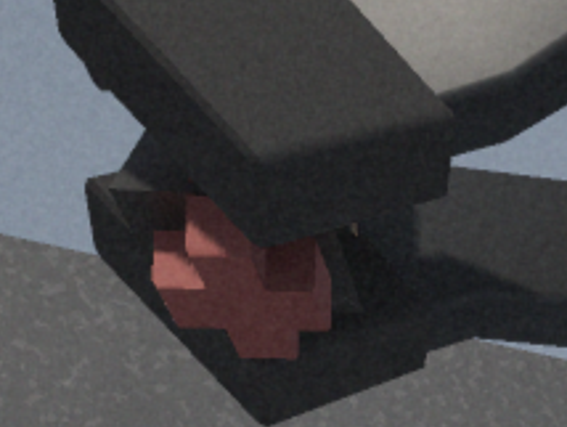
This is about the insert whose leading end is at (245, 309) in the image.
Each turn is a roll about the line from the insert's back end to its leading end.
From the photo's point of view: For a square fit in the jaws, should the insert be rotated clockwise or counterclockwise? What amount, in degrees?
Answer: Clockwise, 16°

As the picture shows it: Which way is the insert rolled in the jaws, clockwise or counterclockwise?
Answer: Counterclockwise

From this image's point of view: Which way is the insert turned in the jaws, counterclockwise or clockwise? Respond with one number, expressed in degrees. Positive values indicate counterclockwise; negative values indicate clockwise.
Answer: 16
